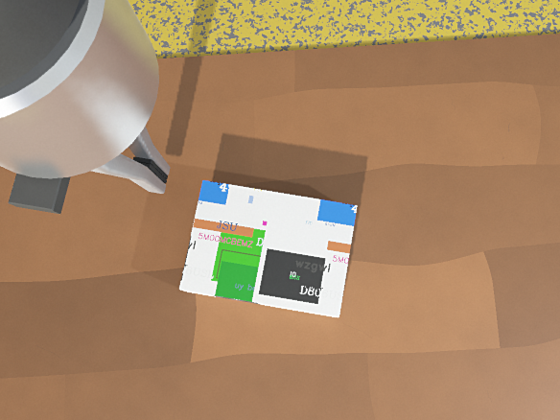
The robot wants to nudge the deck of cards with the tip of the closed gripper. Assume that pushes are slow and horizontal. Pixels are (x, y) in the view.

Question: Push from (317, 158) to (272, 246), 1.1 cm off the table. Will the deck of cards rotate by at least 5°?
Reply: No
